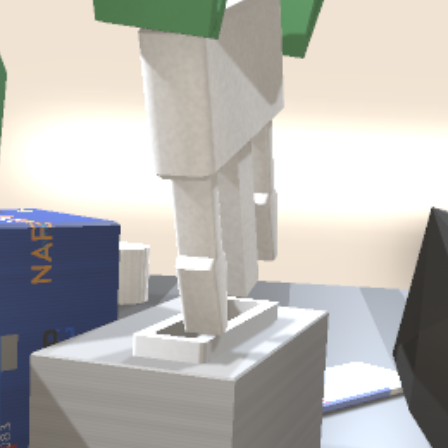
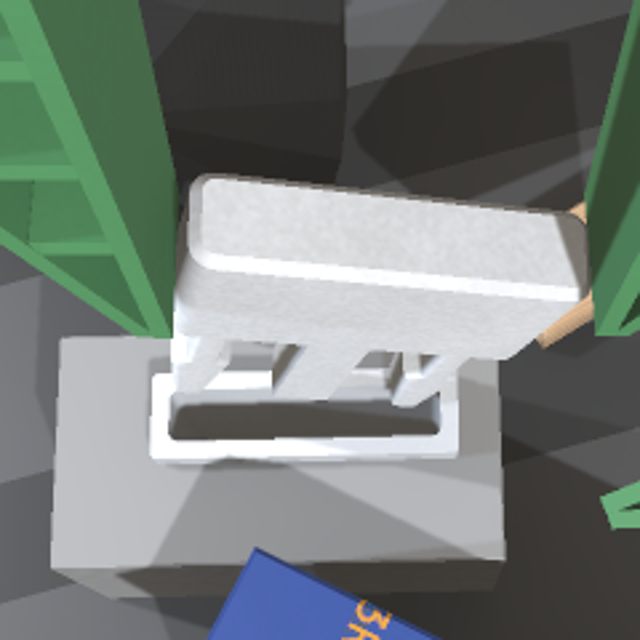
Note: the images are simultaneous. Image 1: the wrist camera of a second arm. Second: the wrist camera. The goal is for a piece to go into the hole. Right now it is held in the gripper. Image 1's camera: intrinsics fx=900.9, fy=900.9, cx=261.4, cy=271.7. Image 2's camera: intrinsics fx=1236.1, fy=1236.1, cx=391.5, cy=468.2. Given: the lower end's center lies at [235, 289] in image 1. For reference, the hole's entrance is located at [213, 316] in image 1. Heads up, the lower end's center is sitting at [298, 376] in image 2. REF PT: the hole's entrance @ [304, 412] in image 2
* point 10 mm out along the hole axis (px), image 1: [216, 255]
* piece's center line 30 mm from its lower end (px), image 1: [222, 105]
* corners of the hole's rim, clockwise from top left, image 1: [151, 333], [228, 299], [264, 302], [195, 338]
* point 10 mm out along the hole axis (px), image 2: [296, 390]
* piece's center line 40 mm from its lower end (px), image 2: [387, 255]
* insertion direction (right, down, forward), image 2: [0.03, 0.22, 0.97]
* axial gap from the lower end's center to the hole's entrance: 5 mm
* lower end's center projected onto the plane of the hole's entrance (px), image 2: [302, 387]
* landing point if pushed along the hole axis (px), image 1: [233, 318]
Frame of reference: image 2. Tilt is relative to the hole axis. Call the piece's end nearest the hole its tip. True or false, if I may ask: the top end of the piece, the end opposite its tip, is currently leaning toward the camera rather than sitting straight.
True
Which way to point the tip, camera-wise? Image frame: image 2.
Toward the camera.
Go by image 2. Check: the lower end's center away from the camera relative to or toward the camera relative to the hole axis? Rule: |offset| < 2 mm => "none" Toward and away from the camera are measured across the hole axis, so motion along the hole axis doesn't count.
away
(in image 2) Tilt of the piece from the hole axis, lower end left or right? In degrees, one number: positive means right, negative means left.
-17
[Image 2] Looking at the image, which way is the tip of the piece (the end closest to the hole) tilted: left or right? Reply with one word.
left
